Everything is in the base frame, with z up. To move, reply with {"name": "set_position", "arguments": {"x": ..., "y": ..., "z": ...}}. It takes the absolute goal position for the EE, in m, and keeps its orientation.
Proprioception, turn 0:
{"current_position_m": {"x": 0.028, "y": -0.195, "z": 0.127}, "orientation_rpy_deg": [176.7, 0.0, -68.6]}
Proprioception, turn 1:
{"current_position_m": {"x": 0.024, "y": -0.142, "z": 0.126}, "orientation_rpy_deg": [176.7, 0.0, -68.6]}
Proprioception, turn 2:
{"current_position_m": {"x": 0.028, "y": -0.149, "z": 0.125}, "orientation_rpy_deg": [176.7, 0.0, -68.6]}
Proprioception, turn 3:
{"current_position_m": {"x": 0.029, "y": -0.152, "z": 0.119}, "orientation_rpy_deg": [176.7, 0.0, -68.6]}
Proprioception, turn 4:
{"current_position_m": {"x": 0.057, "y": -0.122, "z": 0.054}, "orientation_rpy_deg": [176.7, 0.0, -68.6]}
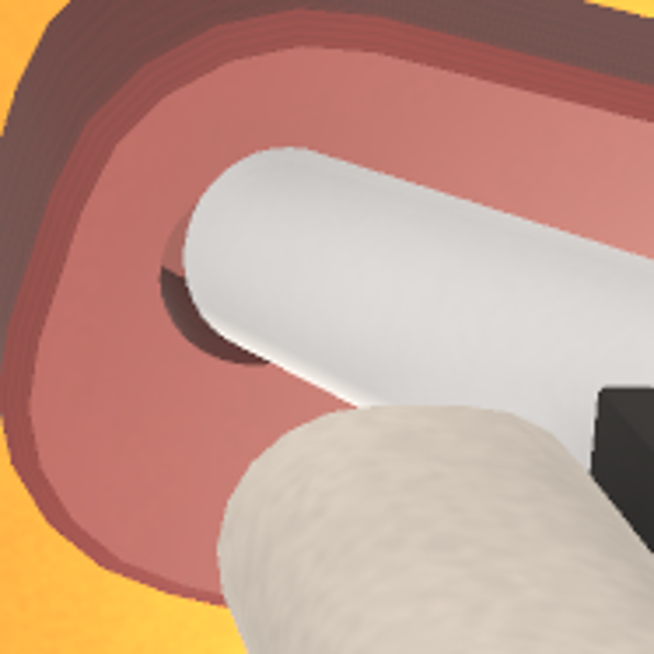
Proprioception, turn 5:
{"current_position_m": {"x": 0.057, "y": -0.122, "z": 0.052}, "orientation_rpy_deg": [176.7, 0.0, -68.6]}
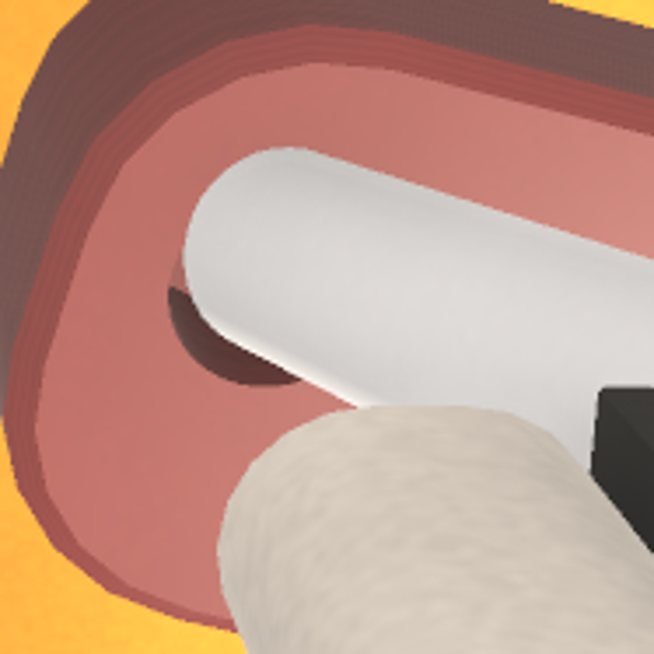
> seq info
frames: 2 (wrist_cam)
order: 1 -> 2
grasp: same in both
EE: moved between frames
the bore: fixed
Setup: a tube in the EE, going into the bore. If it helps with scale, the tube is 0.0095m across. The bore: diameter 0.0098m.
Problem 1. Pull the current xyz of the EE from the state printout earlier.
{"x": 0.057, "y": -0.122, "z": 0.052}
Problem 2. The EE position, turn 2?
{"x": 0.028, "y": -0.149, "z": 0.125}
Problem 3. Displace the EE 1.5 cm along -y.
{"name": "set_position", "arguments": {"x": 0.057, "y": -0.137, "z": 0.052}}
